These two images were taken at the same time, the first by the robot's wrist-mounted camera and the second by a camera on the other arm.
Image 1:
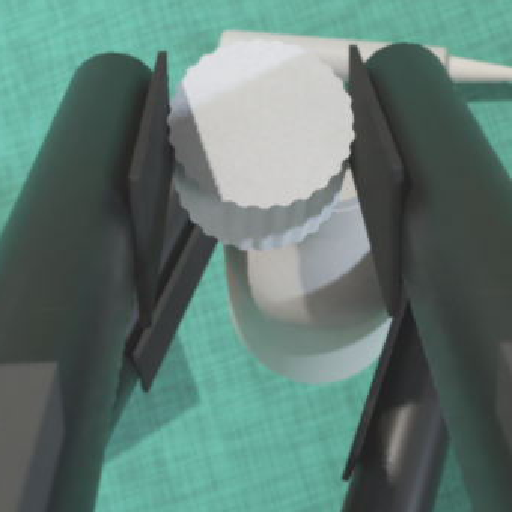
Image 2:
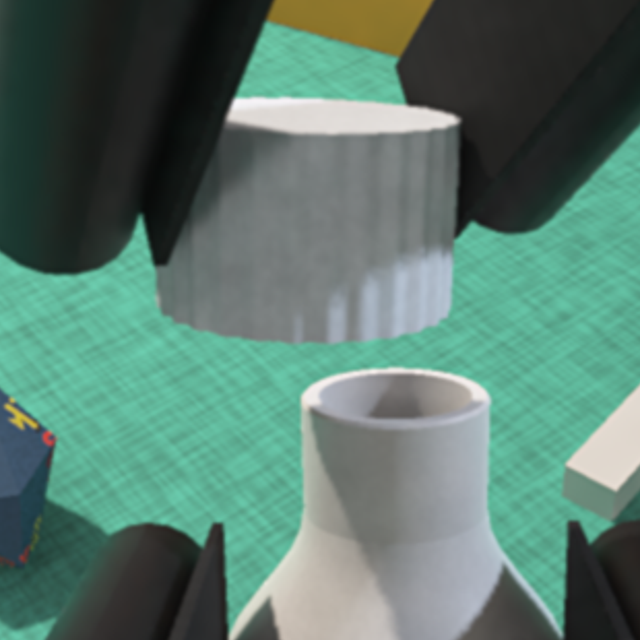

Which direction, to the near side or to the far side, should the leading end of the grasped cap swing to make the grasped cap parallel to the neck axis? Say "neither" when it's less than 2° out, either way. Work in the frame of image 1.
neither

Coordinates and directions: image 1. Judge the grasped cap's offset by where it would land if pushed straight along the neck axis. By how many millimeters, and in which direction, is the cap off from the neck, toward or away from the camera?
8.1 mm toward the camera

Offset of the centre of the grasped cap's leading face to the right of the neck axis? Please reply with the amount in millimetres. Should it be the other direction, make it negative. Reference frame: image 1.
-10.7

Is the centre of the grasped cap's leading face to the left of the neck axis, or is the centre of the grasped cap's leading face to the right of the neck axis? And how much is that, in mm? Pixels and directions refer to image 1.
Left, 10.7 mm

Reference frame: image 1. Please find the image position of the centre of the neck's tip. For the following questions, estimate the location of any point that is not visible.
(331, 157)

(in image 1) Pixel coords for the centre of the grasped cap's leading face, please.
(258, 168)

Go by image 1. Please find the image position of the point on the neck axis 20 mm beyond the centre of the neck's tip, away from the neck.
(339, 93)

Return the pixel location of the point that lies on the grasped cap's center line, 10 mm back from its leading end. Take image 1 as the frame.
(260, 137)

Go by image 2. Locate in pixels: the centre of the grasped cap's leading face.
(304, 303)

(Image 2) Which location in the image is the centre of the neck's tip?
(395, 394)

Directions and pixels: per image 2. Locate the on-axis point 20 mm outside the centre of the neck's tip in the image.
(395, 181)

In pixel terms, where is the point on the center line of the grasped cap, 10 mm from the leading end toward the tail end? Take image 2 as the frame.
(305, 182)

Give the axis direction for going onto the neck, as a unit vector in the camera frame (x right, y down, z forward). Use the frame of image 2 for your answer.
[0.00, 0.94, 0.35]

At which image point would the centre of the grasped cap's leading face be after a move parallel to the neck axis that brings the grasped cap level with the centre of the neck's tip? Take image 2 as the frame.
(308, 433)

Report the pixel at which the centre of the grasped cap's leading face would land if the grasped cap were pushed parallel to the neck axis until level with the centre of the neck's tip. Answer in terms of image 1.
(259, 201)

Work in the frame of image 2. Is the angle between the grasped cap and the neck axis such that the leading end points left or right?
Left

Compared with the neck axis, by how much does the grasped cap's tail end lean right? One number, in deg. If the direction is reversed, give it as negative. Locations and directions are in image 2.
2
